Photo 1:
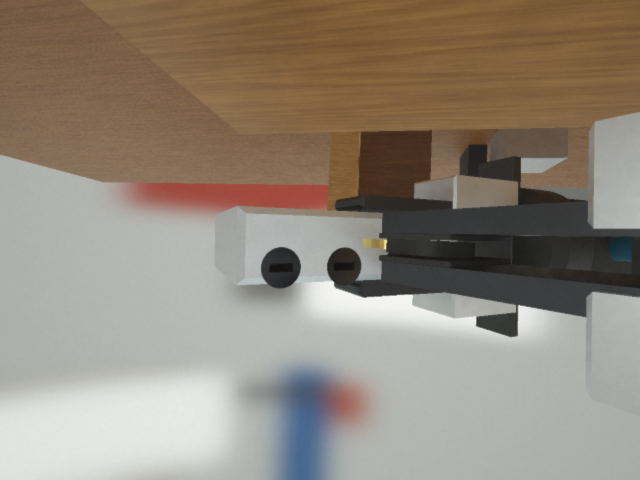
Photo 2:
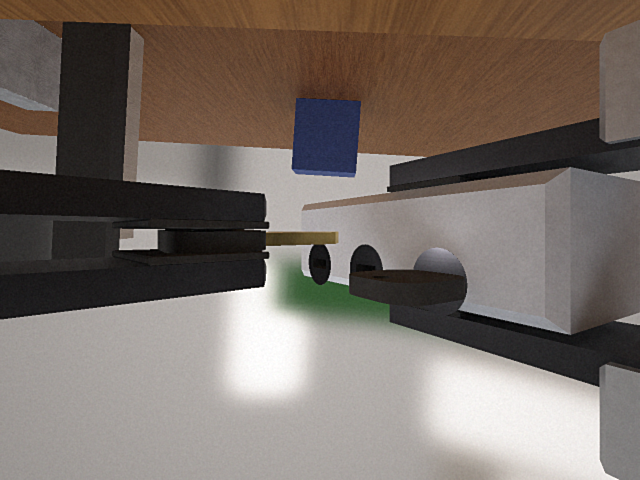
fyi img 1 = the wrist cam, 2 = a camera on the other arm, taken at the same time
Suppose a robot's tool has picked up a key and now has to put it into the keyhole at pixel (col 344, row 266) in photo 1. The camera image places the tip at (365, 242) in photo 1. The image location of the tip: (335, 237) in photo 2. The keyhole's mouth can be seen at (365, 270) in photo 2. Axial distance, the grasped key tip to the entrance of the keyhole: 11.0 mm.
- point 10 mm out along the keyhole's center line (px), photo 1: (357, 269)
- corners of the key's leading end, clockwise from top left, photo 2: (332, 231), (338, 231), (338, 242), (332, 242)
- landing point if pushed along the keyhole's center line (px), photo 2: (370, 236)
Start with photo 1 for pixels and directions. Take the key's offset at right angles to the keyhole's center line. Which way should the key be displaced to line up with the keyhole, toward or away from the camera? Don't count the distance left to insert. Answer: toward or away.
toward
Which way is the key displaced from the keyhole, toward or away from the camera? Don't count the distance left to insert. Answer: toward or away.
away
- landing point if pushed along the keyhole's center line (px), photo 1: (350, 241)
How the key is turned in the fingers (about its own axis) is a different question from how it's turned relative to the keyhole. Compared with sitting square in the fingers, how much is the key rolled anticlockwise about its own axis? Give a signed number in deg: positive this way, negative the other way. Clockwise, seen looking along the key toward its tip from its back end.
-1.9
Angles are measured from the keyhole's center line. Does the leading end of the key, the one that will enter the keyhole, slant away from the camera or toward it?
toward
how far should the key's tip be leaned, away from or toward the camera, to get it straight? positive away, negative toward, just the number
+2.3°
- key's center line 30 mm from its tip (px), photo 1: (428, 247)
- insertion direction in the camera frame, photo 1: [-0.38, 0.00, 0.92]
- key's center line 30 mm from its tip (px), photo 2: (213, 239)
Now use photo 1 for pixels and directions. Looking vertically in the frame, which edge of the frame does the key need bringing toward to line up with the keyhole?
The bottom edge
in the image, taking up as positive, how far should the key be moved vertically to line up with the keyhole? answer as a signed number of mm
-9.2 mm
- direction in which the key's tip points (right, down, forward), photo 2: [0.83, -0.01, 0.55]
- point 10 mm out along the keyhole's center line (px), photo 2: (334, 272)
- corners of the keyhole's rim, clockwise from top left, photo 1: (334, 262), (354, 262), (354, 270), (334, 270)
